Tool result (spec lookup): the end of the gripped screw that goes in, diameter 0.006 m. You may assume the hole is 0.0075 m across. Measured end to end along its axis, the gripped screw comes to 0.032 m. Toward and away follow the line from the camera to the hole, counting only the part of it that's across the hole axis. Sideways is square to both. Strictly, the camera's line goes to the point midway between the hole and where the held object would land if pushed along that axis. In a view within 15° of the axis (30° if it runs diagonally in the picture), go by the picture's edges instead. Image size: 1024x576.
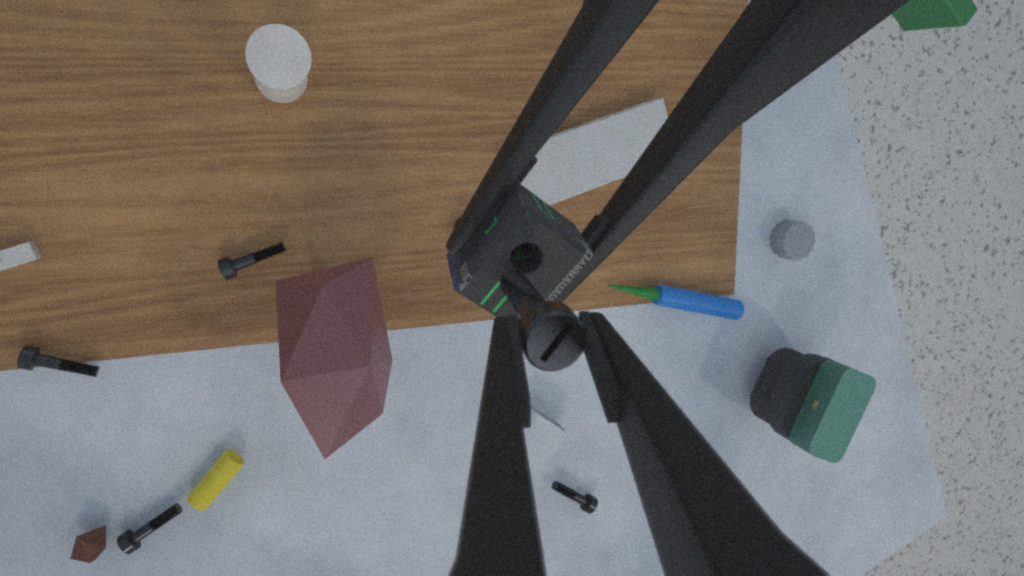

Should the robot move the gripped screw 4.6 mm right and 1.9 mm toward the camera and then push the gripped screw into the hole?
Not yet. Swing the gripped screw's rear end 6° left and 6° away from the camera, pivoting on its tip. Then make that move, and slide it straight in.

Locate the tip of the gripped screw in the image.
(512, 281)

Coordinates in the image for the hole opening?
(526, 258)

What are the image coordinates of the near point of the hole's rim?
(520, 244)

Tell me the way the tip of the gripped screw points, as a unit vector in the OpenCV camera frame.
[-0.23, -0.33, 0.91]

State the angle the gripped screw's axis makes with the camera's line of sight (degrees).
23°

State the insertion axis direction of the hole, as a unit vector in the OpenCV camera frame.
[-0.17, -0.46, 0.87]

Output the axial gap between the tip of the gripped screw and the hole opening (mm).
3.5 mm

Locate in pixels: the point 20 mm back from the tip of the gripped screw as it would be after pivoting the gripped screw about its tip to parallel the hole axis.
(530, 329)

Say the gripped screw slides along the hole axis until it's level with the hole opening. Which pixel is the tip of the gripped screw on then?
(509, 273)

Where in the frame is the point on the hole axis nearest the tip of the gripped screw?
(529, 265)
